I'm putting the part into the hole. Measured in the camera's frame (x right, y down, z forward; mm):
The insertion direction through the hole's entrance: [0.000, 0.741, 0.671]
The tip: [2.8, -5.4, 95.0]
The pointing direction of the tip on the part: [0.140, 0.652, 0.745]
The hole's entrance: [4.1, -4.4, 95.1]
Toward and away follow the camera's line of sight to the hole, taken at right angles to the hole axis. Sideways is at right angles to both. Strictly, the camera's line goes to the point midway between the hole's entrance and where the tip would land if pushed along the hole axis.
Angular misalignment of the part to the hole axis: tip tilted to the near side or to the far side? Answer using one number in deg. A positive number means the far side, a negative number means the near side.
+7
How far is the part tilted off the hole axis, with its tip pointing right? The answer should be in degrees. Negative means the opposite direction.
+8
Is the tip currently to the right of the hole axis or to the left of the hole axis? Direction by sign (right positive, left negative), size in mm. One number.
-1.4
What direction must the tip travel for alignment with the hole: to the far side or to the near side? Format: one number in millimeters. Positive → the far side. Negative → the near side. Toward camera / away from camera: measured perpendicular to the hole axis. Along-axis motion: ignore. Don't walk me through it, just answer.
-0.6
